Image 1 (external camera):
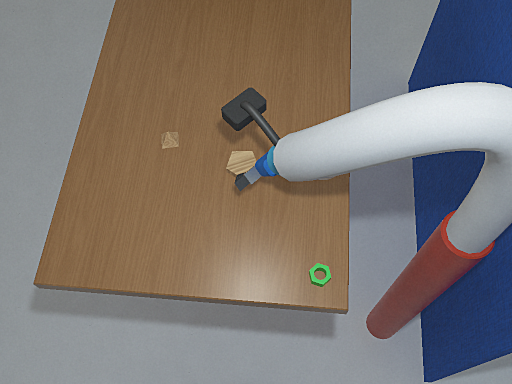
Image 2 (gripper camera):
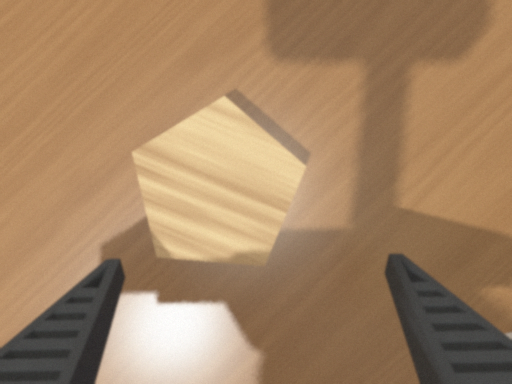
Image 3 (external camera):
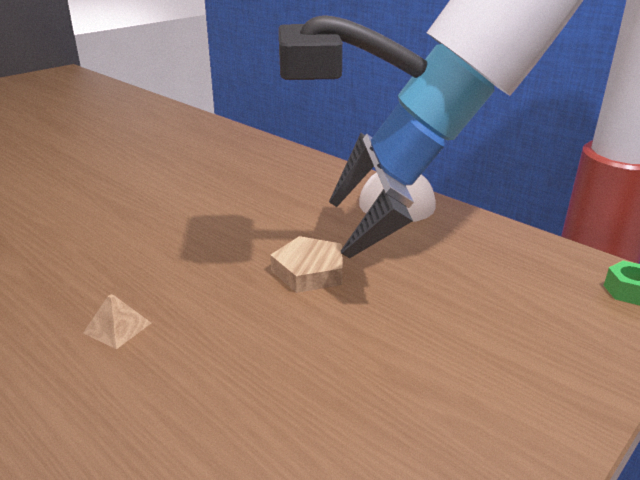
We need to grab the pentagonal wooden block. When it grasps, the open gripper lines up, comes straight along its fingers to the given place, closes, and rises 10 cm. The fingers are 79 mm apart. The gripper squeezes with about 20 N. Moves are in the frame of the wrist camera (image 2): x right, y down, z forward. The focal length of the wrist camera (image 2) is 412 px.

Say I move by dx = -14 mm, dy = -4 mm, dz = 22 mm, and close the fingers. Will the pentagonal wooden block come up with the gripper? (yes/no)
yes

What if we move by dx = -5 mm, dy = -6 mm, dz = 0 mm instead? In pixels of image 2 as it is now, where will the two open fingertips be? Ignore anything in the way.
[107, 249] and [370, 245]

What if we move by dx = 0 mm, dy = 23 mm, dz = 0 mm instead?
[123, 345] and [386, 340]
